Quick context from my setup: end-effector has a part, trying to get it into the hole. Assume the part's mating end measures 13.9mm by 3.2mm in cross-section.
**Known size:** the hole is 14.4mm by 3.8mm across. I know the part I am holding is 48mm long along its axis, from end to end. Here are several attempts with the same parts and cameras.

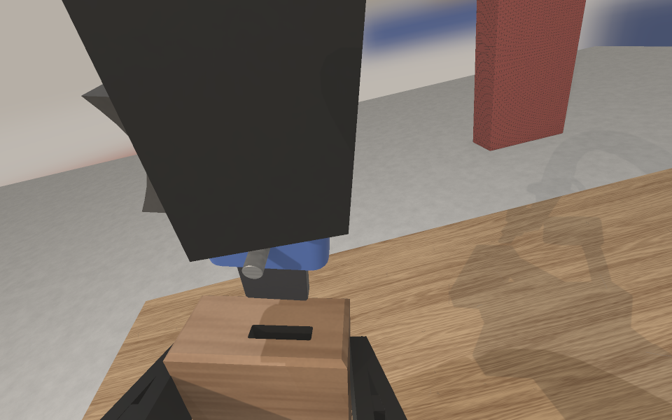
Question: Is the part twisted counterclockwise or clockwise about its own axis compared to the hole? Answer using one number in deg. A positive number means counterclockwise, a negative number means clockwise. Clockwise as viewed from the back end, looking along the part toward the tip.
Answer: +0.8
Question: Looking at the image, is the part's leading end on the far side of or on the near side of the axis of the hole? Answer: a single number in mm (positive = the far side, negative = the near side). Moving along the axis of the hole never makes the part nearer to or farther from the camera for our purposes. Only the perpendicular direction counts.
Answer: +4
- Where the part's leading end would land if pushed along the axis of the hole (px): (282,317)
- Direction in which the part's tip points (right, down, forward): [-0.02, 0.76, 0.65]
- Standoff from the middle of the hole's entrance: 8 mm

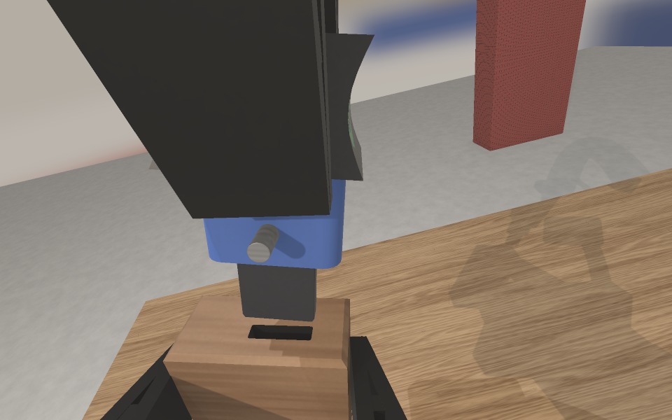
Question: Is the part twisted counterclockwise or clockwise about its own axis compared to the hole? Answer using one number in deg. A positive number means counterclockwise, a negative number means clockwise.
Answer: +0.4
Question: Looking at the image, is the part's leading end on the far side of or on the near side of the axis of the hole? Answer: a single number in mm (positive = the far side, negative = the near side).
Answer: -5
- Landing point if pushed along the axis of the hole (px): (286,349)
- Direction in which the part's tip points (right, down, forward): [-0.04, 0.91, 0.42]
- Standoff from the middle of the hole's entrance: 11 mm

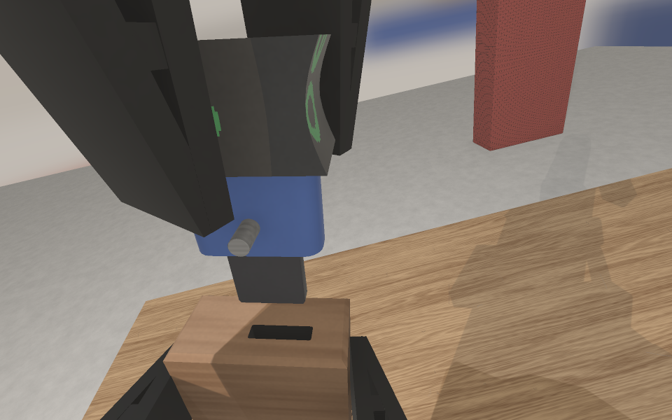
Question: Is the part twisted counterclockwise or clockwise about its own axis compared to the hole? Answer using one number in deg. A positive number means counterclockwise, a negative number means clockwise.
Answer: 0.0
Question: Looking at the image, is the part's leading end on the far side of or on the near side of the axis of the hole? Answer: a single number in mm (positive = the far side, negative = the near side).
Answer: 0
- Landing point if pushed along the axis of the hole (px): (280,332)
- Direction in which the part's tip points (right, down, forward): [0.04, 0.87, 0.50]
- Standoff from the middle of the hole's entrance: 11 mm

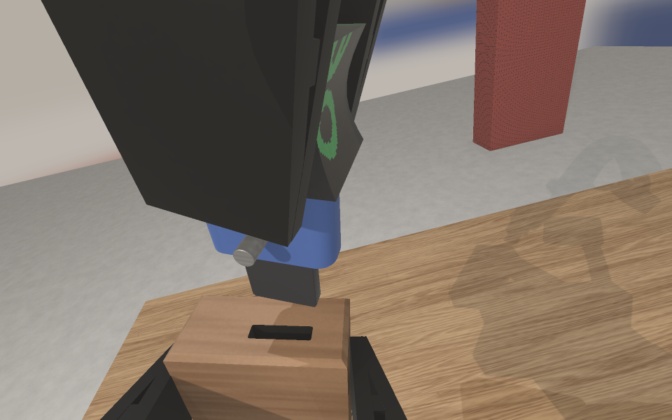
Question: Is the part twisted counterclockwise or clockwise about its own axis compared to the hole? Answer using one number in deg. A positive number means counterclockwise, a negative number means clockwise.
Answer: -10.6
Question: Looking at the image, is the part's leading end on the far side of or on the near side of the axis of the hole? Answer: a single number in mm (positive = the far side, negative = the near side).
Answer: -1
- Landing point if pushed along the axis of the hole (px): (293,332)
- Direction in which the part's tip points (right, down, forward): [0.03, 0.81, 0.58]
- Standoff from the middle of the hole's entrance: 12 mm

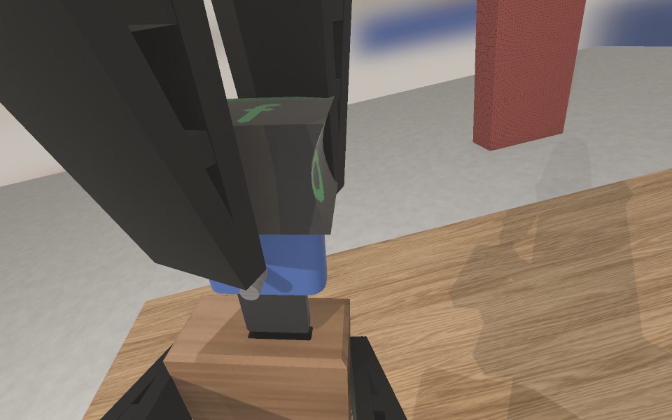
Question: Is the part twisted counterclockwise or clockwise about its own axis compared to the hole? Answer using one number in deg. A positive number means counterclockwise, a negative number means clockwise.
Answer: 0.0
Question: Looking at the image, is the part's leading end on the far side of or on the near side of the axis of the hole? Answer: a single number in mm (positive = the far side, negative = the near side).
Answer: 0
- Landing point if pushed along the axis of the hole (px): (280,331)
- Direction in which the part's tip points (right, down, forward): [0.04, 0.86, 0.50]
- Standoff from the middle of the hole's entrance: 2 mm

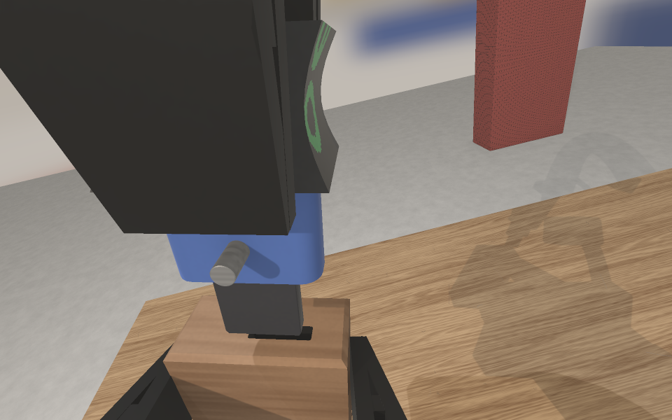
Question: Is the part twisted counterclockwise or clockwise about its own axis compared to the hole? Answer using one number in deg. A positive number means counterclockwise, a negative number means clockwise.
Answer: 0.0
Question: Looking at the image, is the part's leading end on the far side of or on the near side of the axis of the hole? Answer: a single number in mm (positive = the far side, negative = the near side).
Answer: -8
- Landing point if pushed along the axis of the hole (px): (274,366)
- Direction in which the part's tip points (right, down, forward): [0.03, 0.89, 0.46]
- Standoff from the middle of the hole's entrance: 12 mm

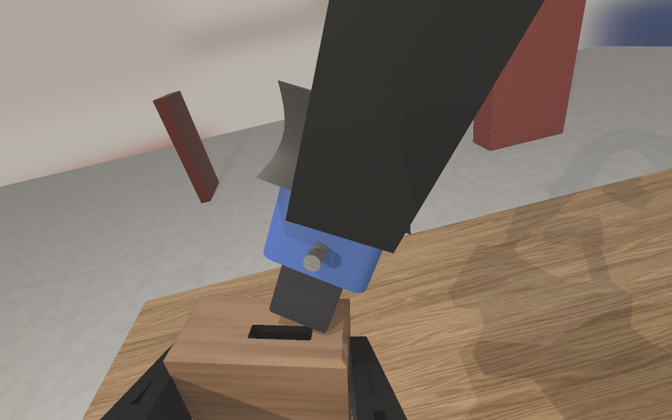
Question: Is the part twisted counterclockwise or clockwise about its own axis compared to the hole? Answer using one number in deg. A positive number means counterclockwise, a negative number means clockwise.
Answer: -8.9
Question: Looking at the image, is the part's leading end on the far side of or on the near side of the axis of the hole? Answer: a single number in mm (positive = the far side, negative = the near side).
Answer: +1
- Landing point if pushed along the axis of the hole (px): (299,325)
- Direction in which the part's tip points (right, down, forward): [-0.30, 0.89, 0.34]
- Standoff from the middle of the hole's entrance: 2 mm

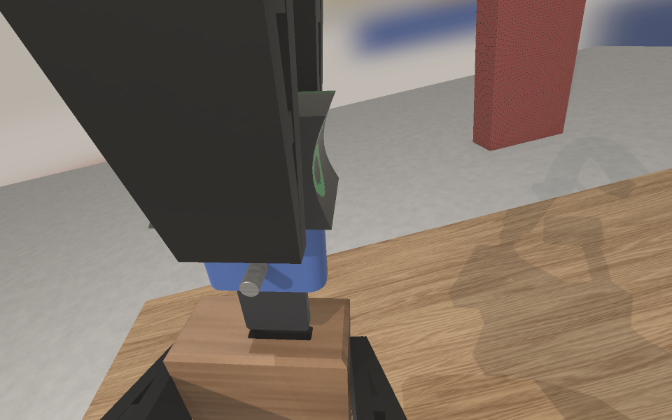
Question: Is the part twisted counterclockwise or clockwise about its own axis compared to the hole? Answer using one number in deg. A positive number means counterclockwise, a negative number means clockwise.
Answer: 0.0
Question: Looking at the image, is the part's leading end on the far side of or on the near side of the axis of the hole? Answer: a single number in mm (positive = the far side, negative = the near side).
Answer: 0
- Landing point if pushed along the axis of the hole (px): (280,332)
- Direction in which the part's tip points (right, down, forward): [0.04, 0.87, 0.50]
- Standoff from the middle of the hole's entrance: 3 mm
